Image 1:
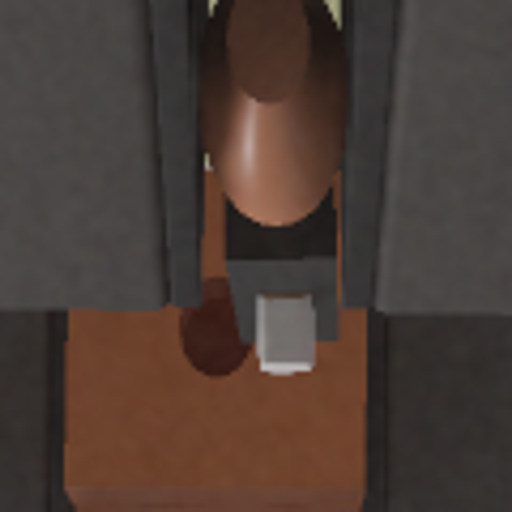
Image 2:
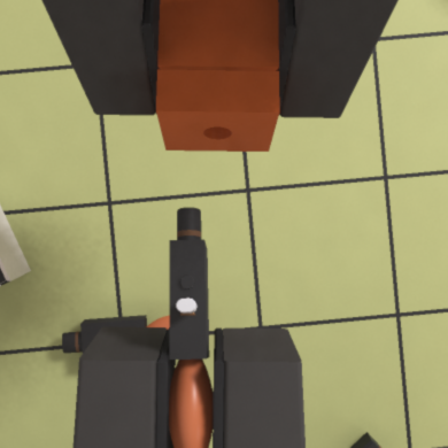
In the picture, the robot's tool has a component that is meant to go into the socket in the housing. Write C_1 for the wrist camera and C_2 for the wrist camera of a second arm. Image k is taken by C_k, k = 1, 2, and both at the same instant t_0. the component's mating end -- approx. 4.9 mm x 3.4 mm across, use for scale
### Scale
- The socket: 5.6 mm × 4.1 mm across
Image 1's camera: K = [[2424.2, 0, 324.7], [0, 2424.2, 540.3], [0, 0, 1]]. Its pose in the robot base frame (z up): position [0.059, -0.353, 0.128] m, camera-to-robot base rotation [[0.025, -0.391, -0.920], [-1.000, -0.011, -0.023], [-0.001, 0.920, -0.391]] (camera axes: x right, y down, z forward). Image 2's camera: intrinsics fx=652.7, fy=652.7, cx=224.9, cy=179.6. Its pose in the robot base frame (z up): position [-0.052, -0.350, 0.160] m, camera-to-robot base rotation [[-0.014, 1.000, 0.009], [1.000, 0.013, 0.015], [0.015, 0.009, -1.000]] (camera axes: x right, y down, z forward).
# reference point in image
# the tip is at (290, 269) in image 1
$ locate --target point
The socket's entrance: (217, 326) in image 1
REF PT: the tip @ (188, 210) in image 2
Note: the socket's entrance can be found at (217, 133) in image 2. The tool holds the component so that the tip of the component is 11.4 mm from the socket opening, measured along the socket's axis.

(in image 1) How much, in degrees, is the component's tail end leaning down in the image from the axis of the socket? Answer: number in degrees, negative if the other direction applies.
0
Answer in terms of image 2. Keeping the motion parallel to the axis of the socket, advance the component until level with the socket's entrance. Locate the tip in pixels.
(190, 133)
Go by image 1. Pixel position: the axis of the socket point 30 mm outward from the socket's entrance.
(202, 163)
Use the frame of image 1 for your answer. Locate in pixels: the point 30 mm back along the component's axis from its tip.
(270, 65)
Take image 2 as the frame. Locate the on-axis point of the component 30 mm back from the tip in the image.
(191, 438)
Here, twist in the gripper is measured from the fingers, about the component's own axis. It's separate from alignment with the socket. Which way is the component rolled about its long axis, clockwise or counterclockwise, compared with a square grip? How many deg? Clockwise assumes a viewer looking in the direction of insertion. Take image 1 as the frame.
Counterclockwise, 2°
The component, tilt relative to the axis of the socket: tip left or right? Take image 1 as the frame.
Right
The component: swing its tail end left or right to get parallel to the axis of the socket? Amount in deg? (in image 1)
Right, 2°
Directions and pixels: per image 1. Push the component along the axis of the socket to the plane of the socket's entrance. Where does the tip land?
(288, 322)
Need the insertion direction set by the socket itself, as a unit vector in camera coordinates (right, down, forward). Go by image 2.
[0.01, -0.97, 0.25]
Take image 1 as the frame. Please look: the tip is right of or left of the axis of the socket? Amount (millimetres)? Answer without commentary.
Right, 3.9 mm
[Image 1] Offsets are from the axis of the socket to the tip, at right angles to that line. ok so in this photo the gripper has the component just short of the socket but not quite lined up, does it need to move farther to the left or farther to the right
farther to the left
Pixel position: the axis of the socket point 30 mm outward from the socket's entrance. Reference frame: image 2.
(214, 347)
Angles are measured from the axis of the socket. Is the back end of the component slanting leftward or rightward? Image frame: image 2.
It slants rightward.
